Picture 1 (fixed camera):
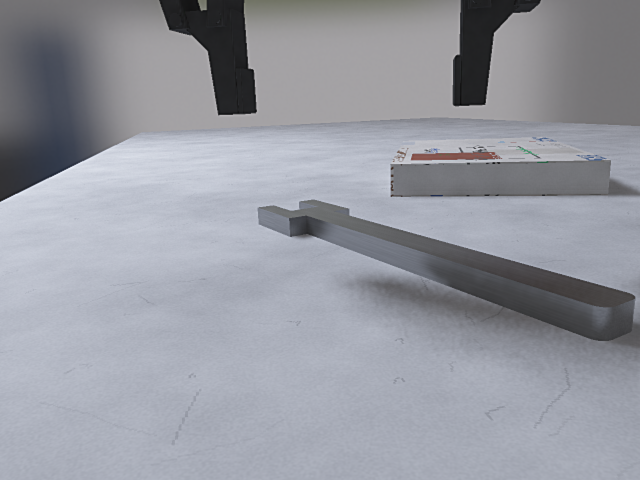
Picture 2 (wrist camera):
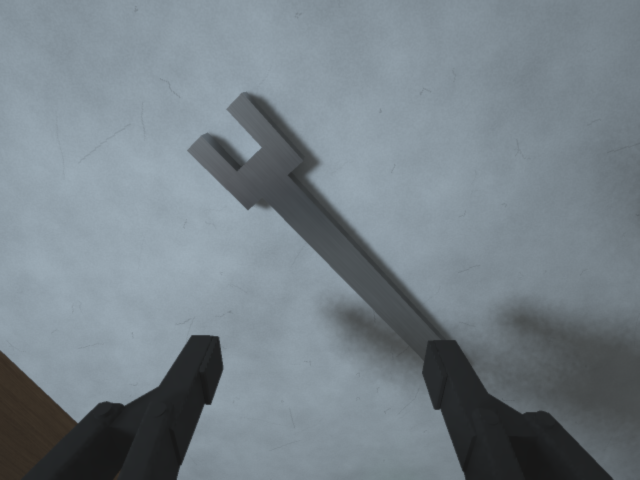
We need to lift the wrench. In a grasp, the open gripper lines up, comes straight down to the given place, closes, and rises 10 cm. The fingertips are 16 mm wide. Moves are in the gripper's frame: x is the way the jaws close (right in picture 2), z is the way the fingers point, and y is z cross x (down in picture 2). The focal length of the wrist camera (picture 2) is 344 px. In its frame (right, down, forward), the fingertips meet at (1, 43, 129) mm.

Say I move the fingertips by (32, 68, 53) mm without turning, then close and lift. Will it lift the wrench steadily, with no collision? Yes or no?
No

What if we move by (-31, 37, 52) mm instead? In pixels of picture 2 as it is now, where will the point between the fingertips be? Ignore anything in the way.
(266, 336)

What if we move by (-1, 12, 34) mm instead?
(321, 321)
